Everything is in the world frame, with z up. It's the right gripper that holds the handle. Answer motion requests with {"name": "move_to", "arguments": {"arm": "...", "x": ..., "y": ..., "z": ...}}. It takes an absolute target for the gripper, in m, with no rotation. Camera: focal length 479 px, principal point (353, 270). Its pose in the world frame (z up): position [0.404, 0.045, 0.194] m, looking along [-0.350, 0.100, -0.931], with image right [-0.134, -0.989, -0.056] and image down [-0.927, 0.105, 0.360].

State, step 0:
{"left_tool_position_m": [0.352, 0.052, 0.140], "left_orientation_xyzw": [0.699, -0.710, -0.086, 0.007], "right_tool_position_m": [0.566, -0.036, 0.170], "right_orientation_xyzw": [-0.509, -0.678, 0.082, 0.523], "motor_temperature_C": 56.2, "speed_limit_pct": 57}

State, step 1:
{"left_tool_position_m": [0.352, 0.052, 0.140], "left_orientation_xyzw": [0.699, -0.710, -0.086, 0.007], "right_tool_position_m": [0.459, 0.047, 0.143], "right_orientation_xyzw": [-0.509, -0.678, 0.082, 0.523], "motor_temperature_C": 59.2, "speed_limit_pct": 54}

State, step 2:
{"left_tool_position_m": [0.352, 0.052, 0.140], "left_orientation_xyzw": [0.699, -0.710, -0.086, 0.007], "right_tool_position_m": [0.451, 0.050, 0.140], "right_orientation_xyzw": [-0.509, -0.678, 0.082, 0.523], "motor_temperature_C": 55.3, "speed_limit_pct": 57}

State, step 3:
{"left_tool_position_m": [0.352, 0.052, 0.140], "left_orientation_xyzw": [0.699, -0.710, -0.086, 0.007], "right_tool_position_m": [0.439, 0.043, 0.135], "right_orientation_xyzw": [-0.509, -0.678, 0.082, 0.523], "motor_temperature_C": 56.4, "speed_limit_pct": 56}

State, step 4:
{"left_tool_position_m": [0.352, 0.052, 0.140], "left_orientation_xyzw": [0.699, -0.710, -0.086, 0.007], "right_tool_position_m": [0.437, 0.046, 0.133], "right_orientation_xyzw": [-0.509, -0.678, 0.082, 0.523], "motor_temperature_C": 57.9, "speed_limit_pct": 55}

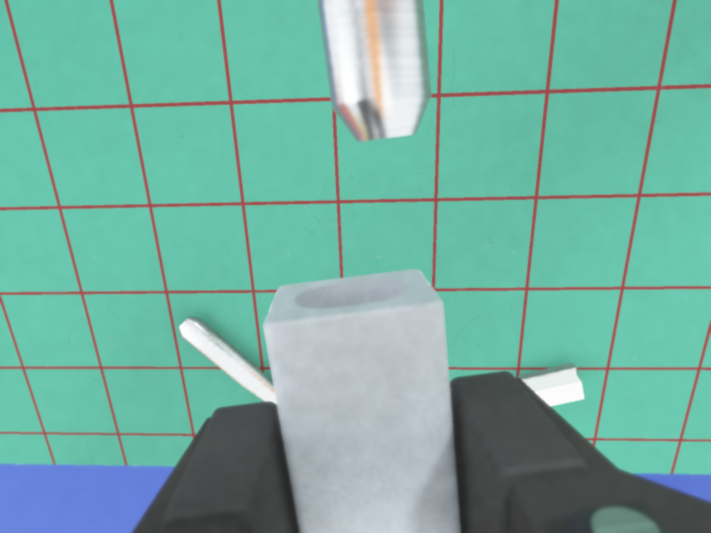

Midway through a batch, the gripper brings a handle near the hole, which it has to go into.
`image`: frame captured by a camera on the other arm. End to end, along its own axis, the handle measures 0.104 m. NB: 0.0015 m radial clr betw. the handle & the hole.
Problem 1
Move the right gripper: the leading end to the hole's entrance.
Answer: {"name": "move_to", "arguments": {"arm": "right", "x": 0.418, "y": 0.053, "z": 0.132}}
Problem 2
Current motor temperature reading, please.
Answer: 57.9 C
